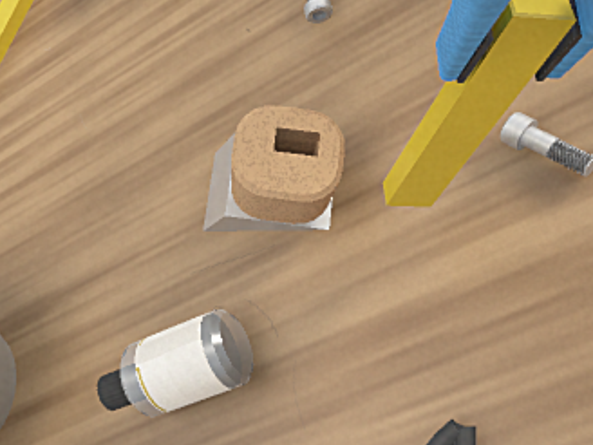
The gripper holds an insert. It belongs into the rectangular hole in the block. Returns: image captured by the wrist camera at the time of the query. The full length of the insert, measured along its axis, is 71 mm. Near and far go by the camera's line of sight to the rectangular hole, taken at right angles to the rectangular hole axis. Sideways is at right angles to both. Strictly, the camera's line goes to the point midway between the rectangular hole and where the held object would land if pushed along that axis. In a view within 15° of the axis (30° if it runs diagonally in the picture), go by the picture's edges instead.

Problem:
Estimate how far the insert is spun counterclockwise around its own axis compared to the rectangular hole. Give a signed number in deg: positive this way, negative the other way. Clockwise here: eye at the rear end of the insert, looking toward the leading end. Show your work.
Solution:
Across its leading end, its midline runs from (385,195) to (426,196)
Matched to the rectangular hole, that would run from (385,192) to (426,199)
So it's rolled about 9° counterclockwise
Answer: 9
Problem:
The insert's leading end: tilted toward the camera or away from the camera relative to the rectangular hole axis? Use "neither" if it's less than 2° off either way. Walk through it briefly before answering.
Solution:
Leading end at (406,196)
50 mm back along its center line: (490,75)
If it were straight, that would be at (464,118)
The difference has a component of 54.1 px away from the camera
At about 4.36 px/mm, that's 54.1 / 4.36 = 12.4 mm
Its rear end leans asin(12.4 / 50) = 14° that way, so its leading end points toward the camera
Answer: toward
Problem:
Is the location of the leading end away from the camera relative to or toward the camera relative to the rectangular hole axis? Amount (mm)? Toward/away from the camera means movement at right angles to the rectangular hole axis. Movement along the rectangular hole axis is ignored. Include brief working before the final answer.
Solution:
Leading end at (406,196), rectangular hole at (296,141)
Gap along the axis ≈ 9.2 mm
Pushed straight in, it lands at (398,206)
Its miss has a component of 17.5 px toward the camera
Scale that way ≈ 3.31 px/mm
Offset = 17.5 / 3.31 = 5.3 mm
Answer: toward, 5.3 mm
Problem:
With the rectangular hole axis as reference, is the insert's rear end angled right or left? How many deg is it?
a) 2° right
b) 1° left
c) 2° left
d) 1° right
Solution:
a
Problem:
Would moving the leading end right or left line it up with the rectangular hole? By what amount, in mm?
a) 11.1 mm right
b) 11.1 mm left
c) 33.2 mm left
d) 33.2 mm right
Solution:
c
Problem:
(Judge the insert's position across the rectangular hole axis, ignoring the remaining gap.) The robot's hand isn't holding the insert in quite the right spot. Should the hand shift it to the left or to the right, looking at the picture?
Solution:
It should shift it to the left.
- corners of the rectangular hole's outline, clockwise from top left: (276,127), (320,132), (317,156), (273,151)
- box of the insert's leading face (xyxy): [384, 185, 428, 206]
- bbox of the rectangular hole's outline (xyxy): [273, 127, 320, 156]
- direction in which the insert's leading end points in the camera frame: [-0.12, 0.50, 0.86]
